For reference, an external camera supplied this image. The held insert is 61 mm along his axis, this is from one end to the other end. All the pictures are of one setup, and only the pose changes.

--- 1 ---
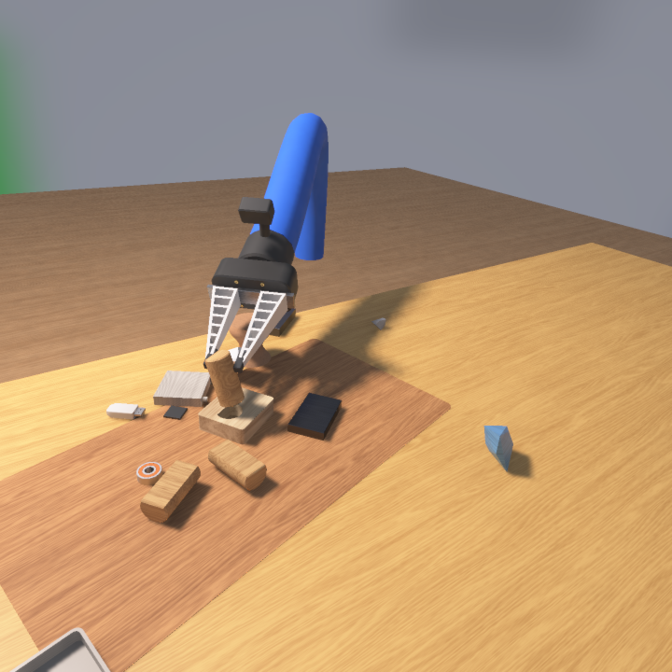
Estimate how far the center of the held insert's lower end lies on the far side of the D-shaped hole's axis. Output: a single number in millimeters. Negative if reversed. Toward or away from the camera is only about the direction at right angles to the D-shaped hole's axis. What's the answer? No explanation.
1.8

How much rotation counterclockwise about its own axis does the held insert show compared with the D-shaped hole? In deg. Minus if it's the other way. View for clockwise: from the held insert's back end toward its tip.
-2

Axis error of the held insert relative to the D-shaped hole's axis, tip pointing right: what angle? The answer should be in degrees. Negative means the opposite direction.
14

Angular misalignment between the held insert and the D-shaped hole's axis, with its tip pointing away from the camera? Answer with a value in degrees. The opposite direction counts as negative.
-10

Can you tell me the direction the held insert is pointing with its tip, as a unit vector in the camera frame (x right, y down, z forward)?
[0.22, 0.91, 0.36]

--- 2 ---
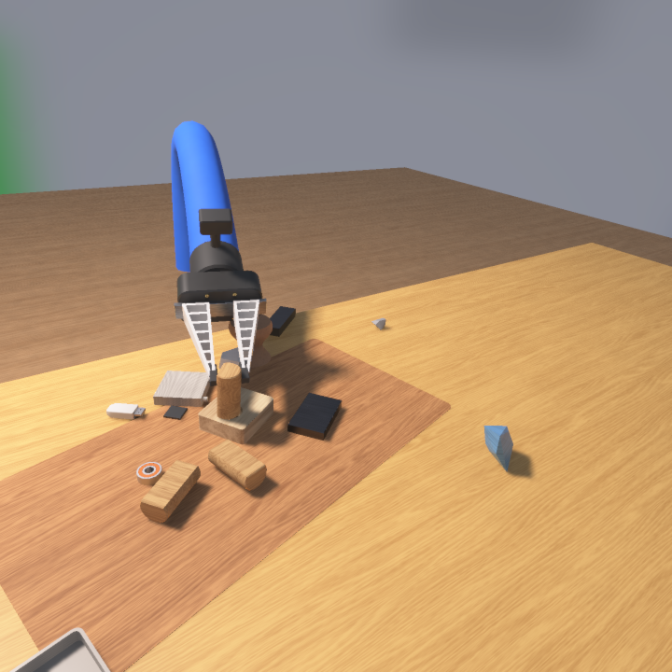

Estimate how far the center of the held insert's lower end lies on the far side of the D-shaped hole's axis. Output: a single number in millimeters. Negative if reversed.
-4.1

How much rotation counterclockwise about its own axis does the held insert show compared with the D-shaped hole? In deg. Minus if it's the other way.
17

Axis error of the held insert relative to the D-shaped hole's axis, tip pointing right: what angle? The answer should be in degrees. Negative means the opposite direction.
-2

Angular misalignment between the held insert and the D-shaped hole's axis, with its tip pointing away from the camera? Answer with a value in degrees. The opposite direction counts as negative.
5

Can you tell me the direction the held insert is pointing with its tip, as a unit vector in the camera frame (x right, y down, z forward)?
[-0.12, 0.84, 0.53]

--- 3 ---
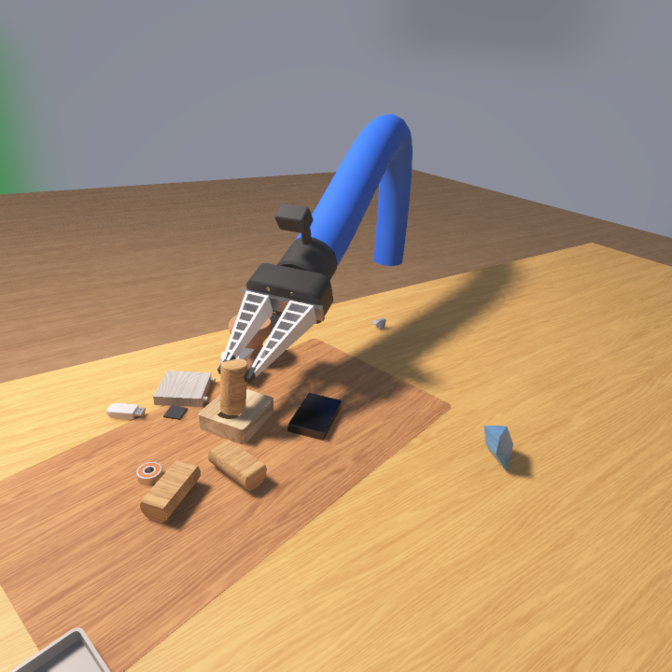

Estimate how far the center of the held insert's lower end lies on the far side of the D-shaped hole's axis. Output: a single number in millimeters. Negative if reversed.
-2.8

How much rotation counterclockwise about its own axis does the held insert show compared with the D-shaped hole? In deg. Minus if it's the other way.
-28

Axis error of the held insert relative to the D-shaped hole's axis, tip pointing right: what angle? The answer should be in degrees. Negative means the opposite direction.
-4

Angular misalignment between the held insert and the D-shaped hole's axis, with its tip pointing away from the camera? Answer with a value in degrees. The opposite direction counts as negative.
-4

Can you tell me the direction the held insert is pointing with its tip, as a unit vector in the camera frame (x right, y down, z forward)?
[-0.11, 0.92, 0.39]

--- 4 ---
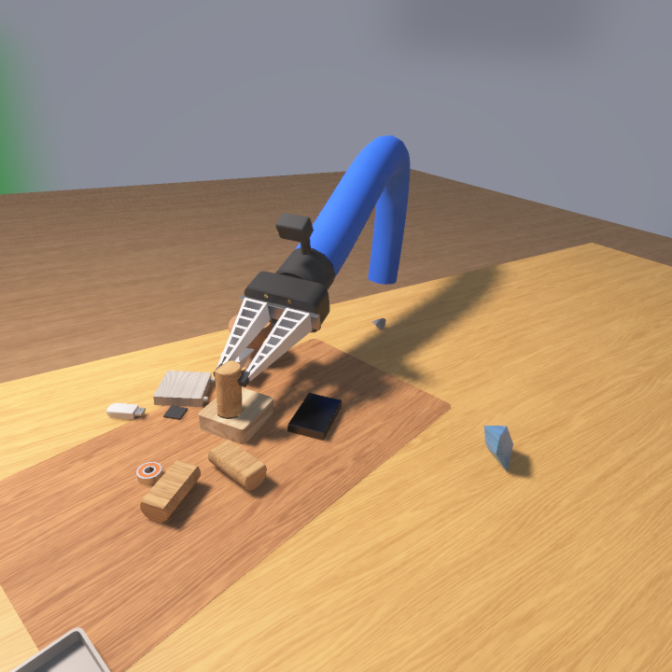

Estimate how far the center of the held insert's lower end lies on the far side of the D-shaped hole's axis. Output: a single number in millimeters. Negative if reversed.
0.0

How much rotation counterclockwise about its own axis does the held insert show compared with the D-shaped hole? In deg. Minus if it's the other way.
0

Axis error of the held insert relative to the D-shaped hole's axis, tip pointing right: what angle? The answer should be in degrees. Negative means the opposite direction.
0

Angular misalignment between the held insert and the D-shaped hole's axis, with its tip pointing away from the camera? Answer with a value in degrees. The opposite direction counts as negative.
0

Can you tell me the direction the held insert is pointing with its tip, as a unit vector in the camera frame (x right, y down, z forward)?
[-0.06, 0.88, 0.47]
